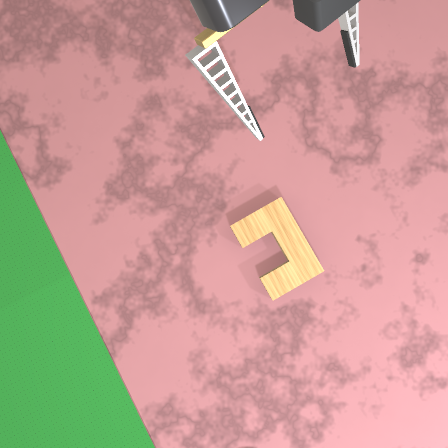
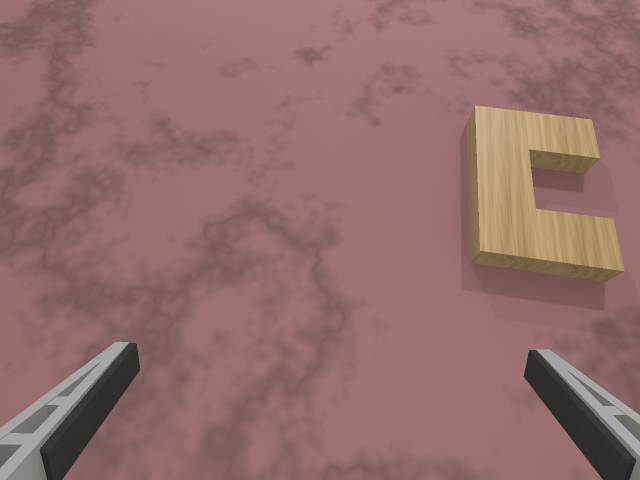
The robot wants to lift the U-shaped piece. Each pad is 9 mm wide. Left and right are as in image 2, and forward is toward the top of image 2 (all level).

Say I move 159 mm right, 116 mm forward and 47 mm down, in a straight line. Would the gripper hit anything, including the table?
Yes.

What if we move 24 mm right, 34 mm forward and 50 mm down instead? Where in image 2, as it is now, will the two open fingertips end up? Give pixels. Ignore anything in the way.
(260, 297) and (505, 302)

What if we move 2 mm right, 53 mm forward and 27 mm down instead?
(200, 231) and (464, 236)
